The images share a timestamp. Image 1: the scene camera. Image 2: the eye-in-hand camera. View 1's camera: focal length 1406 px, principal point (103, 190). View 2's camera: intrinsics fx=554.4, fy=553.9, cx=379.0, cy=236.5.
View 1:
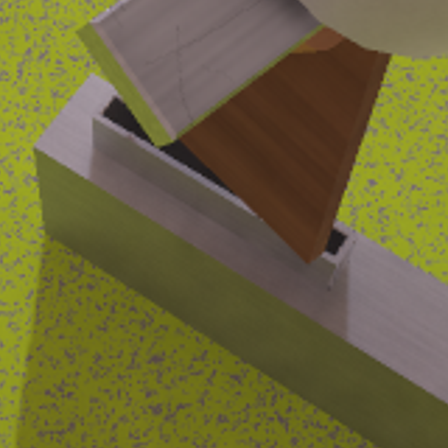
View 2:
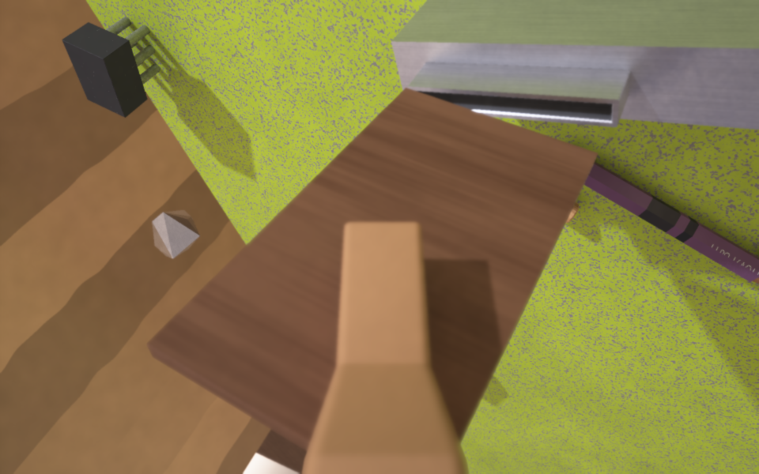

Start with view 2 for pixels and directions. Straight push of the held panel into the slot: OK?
Not yet. Swing the held panel's tail end 4 degrees to the right and 5 degrees further from the camera, pivoting on its tip. Turn it 15 degrees anticlockwise, as seen from its tail end. Move the held panel 2 mm nearer to the camera. Then push it straight in.
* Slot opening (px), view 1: (221, 173)
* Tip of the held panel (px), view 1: (217, 164)
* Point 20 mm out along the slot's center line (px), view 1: (228, 124)
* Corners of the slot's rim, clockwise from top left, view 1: (115, 96), (347, 235), (334, 255), (101, 113)
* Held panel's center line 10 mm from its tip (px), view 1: (223, 134)
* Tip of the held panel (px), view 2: (495, 124)
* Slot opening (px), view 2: (504, 105)
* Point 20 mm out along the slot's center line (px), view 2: (476, 152)
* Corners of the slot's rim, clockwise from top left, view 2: (412, 91), (612, 104), (610, 121), (415, 105)
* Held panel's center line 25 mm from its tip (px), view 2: (455, 178)
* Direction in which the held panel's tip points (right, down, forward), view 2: [0.49, -0.62, 0.61]
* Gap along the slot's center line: 6 mm
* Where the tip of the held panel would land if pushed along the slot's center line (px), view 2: (503, 110)
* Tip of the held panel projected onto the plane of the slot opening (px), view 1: (215, 178)
